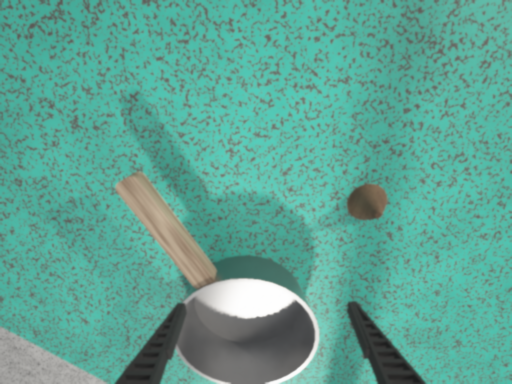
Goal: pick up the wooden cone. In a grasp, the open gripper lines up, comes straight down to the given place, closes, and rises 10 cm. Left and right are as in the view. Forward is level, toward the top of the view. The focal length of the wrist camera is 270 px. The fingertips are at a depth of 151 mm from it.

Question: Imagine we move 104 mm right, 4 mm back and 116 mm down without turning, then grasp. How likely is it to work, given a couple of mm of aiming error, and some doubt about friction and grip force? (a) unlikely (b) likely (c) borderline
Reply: a

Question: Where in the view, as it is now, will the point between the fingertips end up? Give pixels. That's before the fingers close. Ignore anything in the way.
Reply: (373, 219)

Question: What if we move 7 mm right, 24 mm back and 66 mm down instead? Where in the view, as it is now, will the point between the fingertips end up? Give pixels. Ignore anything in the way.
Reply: (272, 267)

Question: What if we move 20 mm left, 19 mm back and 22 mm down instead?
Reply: (234, 302)

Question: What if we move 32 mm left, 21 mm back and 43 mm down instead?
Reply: (221, 283)

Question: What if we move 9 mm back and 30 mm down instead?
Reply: (265, 283)

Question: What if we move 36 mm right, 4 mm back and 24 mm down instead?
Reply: (321, 284)

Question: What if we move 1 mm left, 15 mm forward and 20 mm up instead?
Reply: (264, 314)

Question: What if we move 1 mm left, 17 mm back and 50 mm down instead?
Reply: (263, 273)

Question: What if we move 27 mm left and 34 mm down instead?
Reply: (225, 268)
